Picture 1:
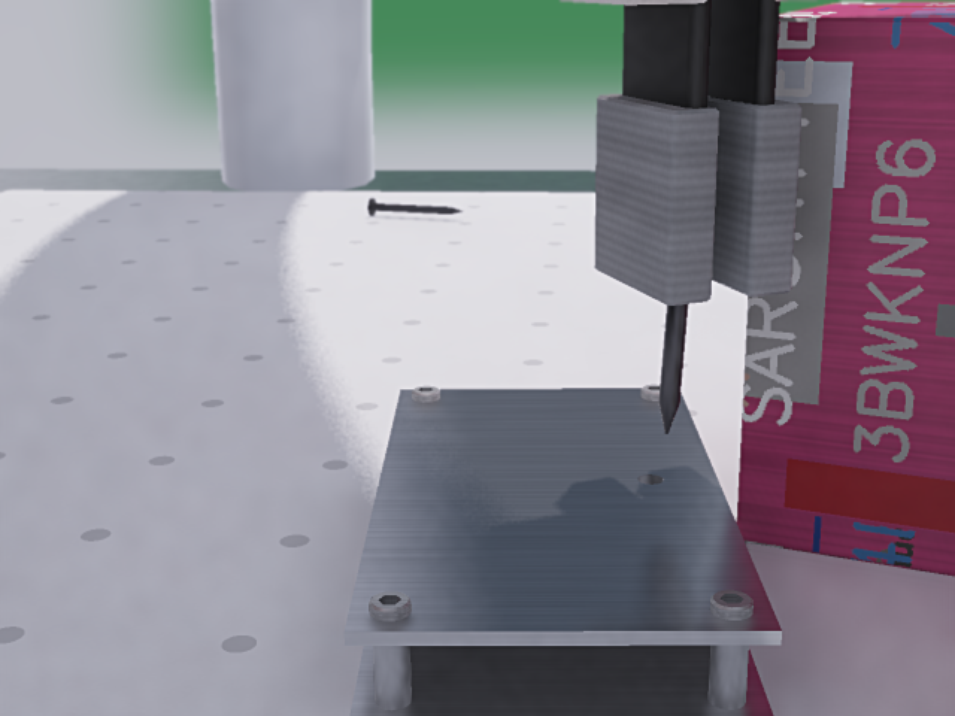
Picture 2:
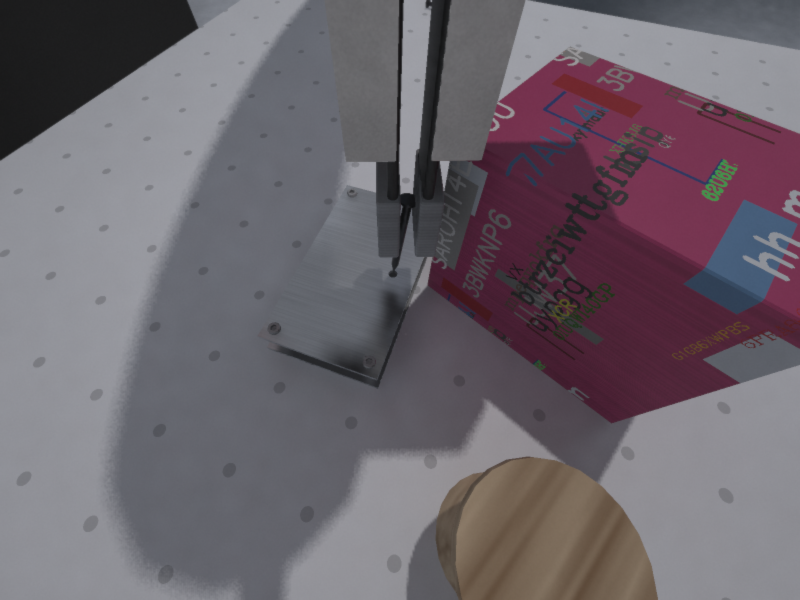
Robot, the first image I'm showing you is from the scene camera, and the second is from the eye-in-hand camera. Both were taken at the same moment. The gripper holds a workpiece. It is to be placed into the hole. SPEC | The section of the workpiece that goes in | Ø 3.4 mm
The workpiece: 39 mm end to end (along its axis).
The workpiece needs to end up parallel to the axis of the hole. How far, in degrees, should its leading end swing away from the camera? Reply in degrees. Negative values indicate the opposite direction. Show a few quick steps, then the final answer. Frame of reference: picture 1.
If it were straight, the workpiece would be seen about 70° from end-on
It's seen about 81° from end-on
Its upper end leans 81 - 70 = 11° farther from the camera, so its leading end points closer to the camera
=> 11
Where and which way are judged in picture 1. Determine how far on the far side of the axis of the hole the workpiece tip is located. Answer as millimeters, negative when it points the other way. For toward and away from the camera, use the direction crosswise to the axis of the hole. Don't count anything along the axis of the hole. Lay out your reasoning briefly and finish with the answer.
Picture 1: leading end at (666, 434), hole at (650, 479)
Picture 2: leading end at (393, 271), hole at (392, 273)
Let g be the gap along the axis, d the offset away from picture 1's camera, and s the offset to the right in picture 1
s ≈ 2.3 mm
In picture 1 it looks 7.3 mm out along the axis: 0.93 g + 0.38 d = 7.3
In picture 2 it looks 1.3 mm out along the axis: 0.55 g + 0.75 d - 0.37 s = 1.3
Solving: g = 9.5 mm, d = -4.1 mm
=> -4.1
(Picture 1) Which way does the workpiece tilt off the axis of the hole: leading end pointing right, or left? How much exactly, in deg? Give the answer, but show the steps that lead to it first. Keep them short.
Leading end at (666, 434)
10 mm back along its center line: (671, 372)
If it were straight, that would be at (668, 374)
The difference has a component of 3.4 px right
At about 6.4 px/mm, that's 3.4 / 6.4 = 0.5 mm
Its upper end leans asin(0.5 / 10) = 3° that way, so its leading end points left
=> Left, 3°
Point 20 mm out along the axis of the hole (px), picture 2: (393, 248)
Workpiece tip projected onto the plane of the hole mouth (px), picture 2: (393, 282)
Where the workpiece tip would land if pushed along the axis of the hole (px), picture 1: (664, 489)
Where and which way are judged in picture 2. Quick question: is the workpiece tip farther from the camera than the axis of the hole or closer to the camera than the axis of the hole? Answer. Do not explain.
Closer
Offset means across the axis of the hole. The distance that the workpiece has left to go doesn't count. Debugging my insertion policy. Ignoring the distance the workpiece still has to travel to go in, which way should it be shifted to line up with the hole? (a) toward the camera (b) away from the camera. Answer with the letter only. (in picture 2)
b
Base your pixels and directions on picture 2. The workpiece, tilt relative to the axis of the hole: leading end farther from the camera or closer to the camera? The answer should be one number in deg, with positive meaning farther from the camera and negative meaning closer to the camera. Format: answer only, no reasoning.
-9
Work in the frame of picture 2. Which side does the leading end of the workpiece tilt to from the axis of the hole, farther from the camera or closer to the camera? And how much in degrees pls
Closer, 9°
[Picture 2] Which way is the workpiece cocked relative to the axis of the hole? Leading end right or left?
Left
